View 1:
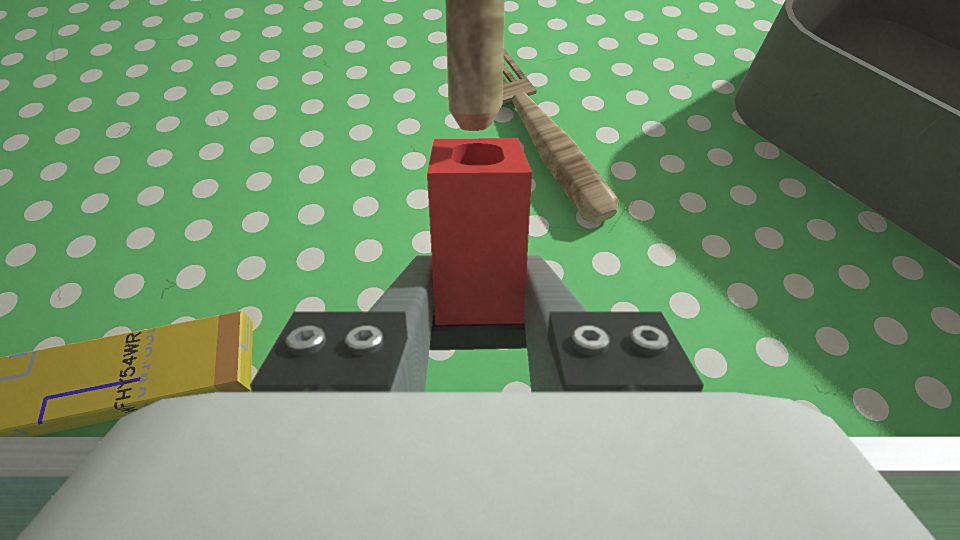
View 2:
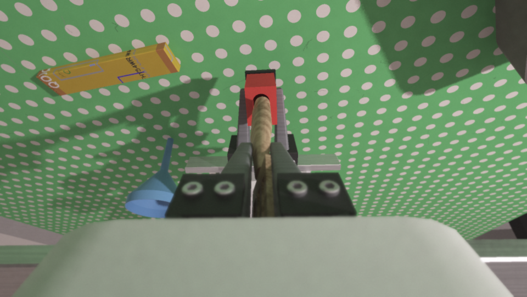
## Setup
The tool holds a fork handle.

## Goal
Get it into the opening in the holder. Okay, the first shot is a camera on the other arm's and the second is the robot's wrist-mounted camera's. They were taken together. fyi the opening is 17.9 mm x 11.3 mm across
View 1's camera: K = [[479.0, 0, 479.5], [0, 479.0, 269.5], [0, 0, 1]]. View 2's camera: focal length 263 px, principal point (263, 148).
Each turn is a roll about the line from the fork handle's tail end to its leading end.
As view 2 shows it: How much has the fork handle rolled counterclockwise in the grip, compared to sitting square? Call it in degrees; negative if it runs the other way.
-16.3
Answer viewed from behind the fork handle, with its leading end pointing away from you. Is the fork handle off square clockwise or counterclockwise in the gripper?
clockwise
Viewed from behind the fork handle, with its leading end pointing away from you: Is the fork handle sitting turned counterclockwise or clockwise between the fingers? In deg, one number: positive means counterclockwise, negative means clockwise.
-16.3
